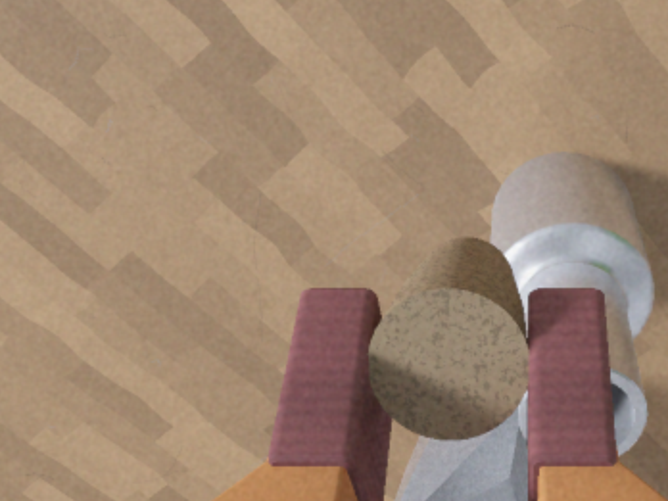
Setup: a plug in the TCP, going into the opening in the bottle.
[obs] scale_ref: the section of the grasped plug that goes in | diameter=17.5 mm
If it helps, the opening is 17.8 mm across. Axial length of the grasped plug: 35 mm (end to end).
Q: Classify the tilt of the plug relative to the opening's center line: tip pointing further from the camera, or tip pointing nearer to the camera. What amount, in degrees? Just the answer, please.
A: Further, 14 deg
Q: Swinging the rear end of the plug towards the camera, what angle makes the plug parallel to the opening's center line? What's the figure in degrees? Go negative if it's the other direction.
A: -14
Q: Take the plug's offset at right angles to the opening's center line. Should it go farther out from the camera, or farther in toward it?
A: Farther out from the camera, 28 mm.
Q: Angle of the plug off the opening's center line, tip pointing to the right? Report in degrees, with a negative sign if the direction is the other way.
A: 0
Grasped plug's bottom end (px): (467, 283)
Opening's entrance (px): (583, 418)
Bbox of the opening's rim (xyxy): [531, 376, 634, 457]
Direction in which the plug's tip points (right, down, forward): [0.00, -0.27, 0.96]
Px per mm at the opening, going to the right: 5.8
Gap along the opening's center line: 2 mm
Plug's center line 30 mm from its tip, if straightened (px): (454, 404)
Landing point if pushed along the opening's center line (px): (467, 277)
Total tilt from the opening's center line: 14 deg
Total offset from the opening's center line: 34 mm
